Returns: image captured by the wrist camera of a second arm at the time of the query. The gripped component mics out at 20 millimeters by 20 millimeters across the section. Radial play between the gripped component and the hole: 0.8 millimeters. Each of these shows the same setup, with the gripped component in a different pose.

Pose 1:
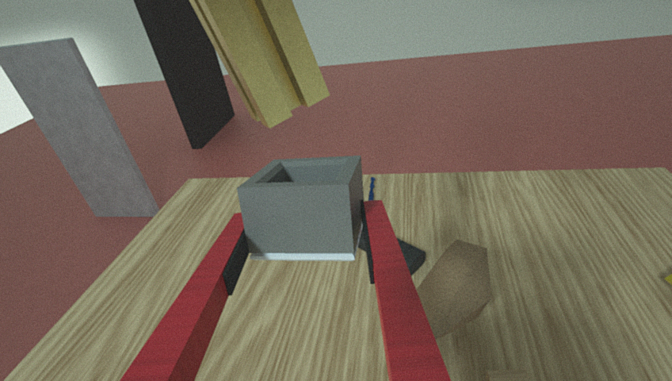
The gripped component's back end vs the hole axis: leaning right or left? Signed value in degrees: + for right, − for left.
-18
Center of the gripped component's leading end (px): x=288, y=107
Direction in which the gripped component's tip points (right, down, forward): [0.36, 0.80, 0.48]
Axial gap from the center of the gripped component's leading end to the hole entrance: 19.9 mm

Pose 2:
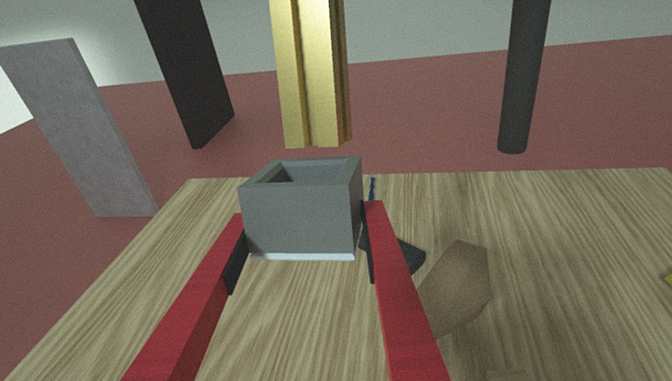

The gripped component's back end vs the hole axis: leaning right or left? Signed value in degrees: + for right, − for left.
+1
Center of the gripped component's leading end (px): x=320, y=143
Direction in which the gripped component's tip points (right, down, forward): [0.08, 0.97, 0.24]
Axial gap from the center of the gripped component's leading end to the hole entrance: 3.4 mm

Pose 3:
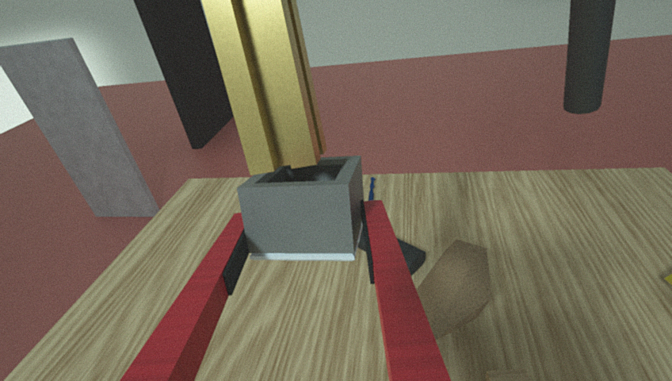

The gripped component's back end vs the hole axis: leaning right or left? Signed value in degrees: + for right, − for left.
-6
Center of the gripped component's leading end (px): x=291, y=161
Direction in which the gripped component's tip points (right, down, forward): [0.19, 0.94, 0.29]
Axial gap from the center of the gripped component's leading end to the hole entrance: 3.6 mm

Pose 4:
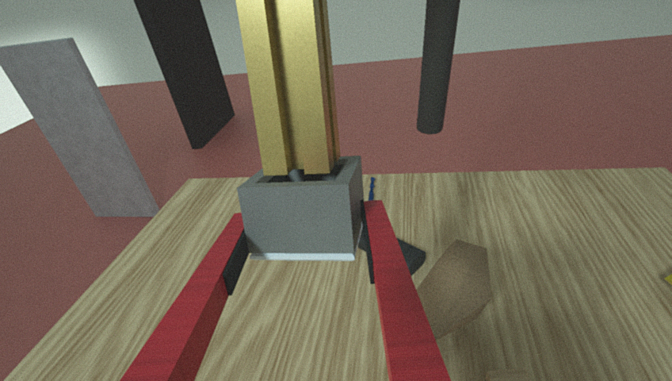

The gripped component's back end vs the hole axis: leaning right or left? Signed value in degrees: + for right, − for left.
0
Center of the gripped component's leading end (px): x=304, y=165
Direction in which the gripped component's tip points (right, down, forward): [0.09, 0.94, 0.32]
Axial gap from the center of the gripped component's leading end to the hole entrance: 1.6 mm

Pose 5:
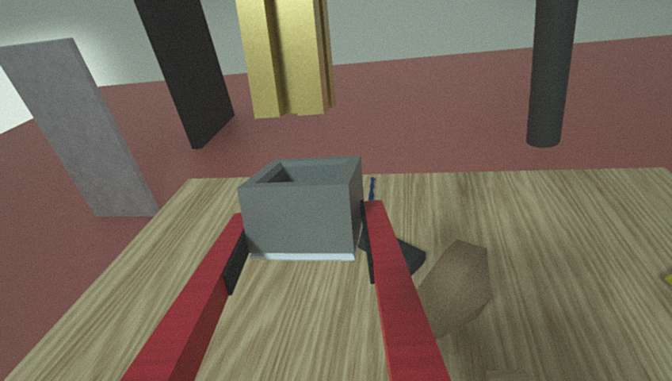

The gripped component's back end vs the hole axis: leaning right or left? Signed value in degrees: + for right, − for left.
0
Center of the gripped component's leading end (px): x=298, y=111
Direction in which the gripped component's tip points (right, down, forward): [0.09, 0.94, 0.33]
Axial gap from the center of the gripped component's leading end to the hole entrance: 18.5 mm
